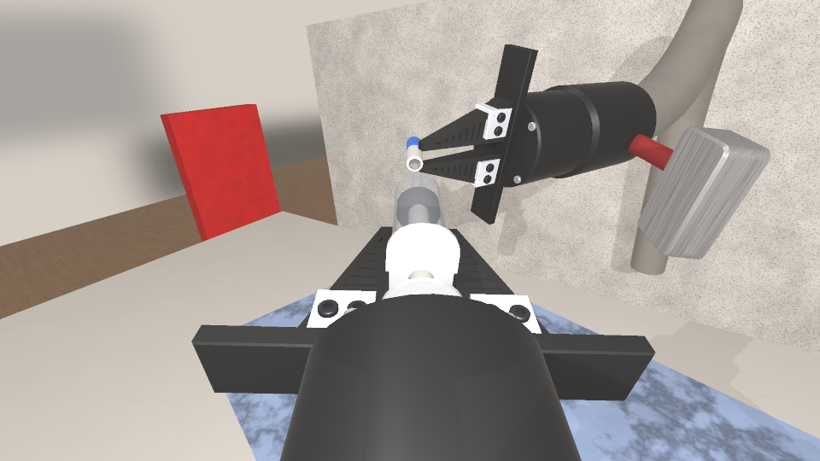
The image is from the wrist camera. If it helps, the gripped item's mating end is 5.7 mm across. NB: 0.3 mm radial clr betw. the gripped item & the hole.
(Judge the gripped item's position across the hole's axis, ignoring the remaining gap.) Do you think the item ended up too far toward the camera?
No

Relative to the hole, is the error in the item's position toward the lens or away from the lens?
Away from the lens

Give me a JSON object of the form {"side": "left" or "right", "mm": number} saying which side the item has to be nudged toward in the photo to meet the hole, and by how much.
{"side": "left", "mm": 0.9}

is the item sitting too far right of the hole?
yes
